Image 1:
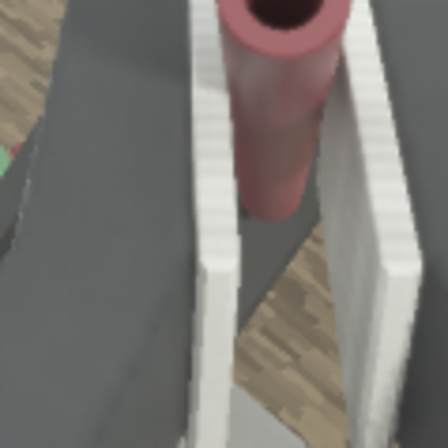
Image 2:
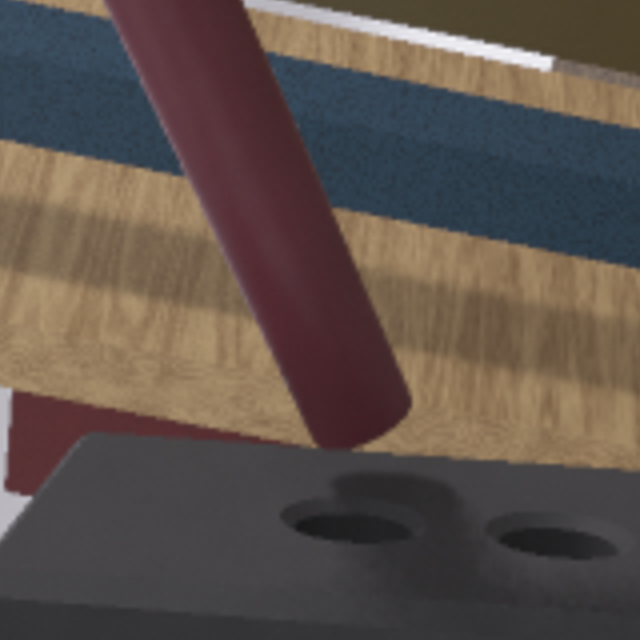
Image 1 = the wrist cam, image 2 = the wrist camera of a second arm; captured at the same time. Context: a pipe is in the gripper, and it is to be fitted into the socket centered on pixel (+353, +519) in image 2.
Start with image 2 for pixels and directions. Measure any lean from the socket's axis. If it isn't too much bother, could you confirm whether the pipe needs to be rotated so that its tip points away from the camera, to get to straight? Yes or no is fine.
No
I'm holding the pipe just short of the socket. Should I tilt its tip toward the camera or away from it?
Toward the camera.
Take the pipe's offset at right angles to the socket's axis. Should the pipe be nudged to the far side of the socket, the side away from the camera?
No
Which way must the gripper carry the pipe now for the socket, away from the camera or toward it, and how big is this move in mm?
Toward the camera, 8.2 mm.
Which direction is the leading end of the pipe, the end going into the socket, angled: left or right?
right
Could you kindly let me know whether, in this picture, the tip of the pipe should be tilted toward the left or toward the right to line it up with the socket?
The tip should be tilted toward the left.
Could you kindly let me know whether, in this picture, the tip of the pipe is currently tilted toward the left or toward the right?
The tip is tilted toward the right.
